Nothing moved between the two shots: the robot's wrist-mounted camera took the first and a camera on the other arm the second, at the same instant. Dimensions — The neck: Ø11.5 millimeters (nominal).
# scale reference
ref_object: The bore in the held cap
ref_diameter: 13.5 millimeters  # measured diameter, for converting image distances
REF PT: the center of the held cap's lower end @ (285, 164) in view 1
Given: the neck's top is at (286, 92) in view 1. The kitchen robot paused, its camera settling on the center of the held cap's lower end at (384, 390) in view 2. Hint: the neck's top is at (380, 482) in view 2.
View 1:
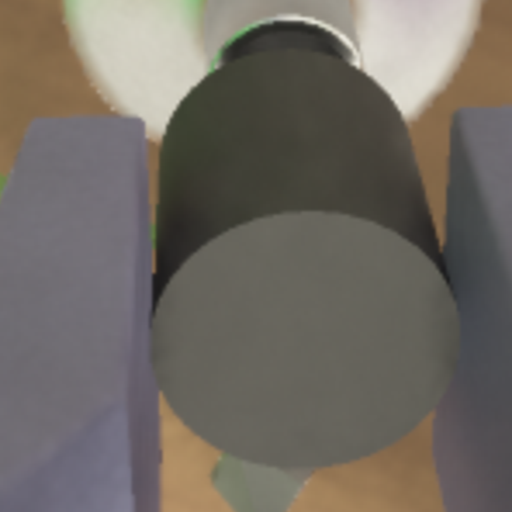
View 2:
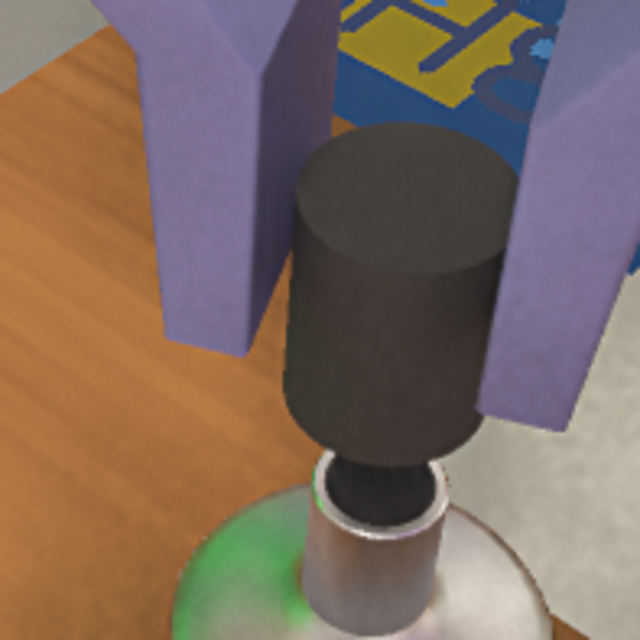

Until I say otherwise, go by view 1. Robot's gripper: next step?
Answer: It's lined up and straight, so slide it straight on.
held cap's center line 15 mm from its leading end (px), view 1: (298, 289)
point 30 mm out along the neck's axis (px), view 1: (315, 330)
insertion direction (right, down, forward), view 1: [-0.01, -0.48, 0.88]
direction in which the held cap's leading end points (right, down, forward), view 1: [-0.01, -0.48, 0.88]
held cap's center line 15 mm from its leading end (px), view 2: (403, 252)
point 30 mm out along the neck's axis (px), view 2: (417, 215)
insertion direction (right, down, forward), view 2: [0.01, 0.68, 0.73]
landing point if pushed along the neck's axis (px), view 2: (372, 479)
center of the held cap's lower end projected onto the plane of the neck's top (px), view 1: (277, 91)
